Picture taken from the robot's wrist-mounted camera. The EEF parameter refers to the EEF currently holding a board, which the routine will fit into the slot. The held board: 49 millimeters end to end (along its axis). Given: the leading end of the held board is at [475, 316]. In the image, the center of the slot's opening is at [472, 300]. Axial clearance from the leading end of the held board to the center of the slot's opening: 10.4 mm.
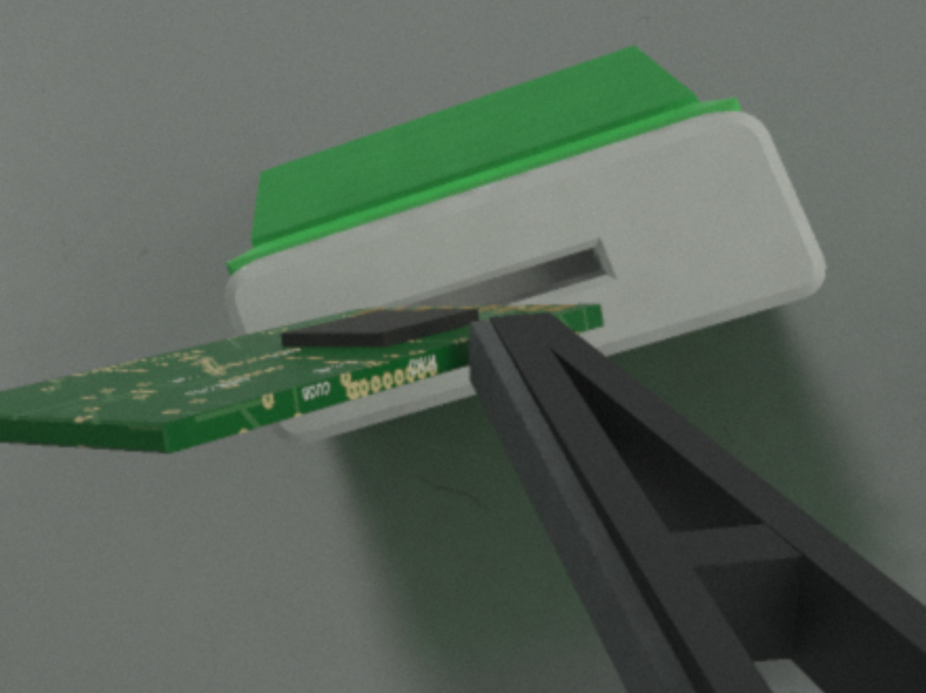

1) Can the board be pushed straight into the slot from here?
Not yet. Swing the board's tail end 31° right and 4° up in the image, pivoting on its leading end. Roll it 13° counterclockwise, as seen from its tail end. Then slide it straight in.
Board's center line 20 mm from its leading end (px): [323, 355]
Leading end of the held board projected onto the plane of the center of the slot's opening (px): [474, 303]
